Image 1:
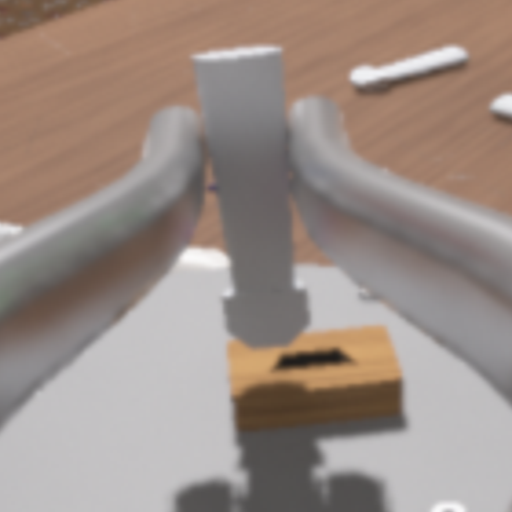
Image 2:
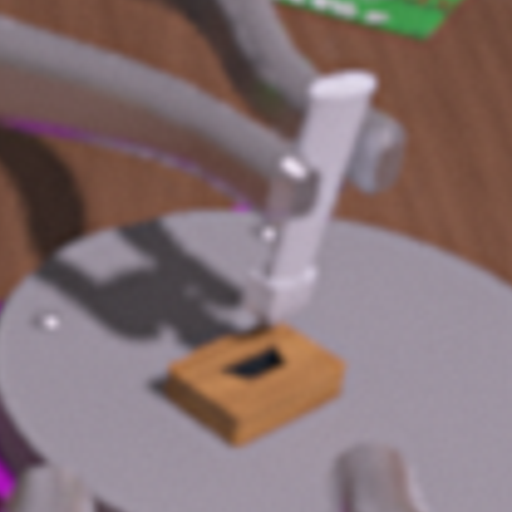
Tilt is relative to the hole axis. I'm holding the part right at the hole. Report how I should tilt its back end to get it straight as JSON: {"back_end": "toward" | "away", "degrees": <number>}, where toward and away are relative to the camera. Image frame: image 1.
{"back_end": "toward", "degrees": 6}

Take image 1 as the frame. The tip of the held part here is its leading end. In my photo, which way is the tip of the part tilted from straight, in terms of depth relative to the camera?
Toward the camera

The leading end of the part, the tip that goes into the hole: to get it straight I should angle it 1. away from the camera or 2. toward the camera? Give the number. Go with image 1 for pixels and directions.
1

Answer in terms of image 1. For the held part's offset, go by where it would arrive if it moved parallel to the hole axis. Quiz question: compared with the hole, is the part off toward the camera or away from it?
Toward it

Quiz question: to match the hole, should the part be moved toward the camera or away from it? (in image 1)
Away from it

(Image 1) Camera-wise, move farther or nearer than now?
Farther

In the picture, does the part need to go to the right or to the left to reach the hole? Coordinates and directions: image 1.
It needs to go to the right.

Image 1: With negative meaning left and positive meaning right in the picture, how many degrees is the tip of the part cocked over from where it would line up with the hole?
2°
